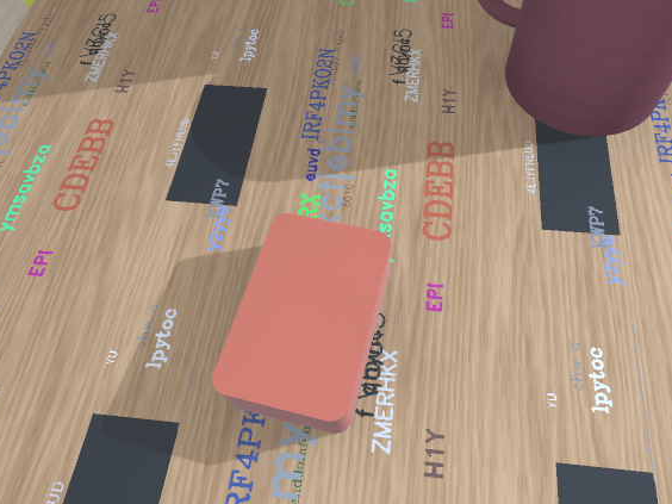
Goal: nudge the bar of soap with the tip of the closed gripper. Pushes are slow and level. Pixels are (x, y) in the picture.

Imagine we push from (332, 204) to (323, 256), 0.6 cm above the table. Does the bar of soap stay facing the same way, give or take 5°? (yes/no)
yes

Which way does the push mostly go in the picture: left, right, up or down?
down
